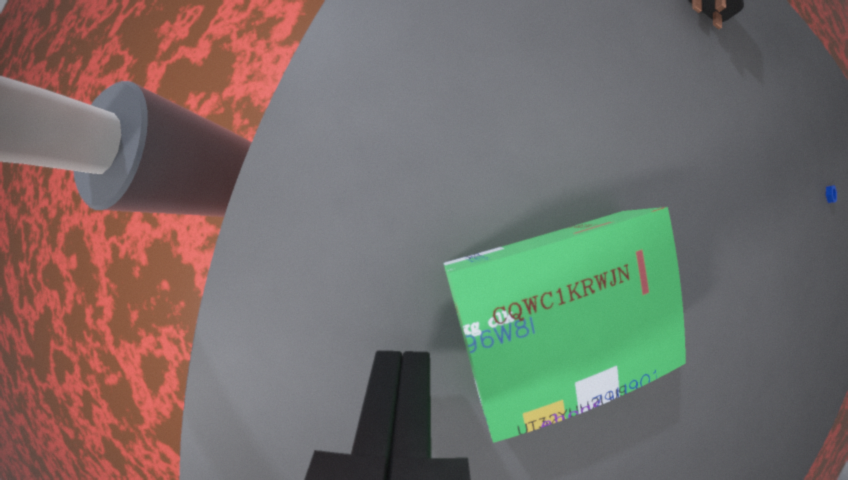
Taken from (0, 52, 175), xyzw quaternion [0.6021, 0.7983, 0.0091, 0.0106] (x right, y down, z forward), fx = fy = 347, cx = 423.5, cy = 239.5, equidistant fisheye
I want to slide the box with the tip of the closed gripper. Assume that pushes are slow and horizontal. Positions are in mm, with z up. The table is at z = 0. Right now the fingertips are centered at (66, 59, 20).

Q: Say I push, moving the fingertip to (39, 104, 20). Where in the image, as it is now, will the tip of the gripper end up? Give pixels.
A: (510, 339)

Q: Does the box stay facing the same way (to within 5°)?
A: Yes

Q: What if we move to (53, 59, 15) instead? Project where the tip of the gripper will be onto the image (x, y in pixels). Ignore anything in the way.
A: (411, 340)

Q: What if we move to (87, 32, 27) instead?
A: (336, 394)

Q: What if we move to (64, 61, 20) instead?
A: (408, 365)
